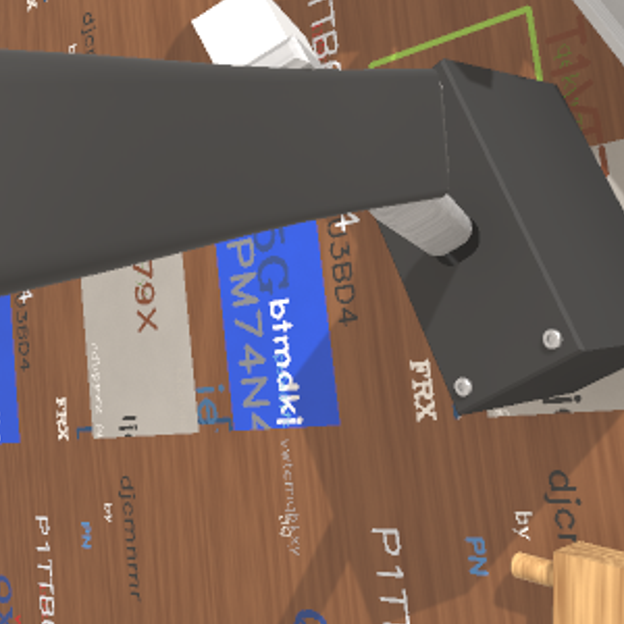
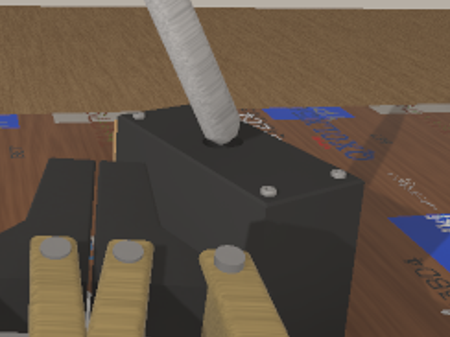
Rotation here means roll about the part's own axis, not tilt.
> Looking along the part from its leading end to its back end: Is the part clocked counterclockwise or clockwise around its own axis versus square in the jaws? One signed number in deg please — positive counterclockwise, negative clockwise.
-34

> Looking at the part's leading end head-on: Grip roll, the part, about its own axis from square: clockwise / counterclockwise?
Clockwise

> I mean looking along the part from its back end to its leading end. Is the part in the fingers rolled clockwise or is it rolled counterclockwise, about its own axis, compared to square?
Counterclockwise

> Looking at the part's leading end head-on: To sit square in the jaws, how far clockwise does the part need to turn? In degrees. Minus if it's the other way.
-34
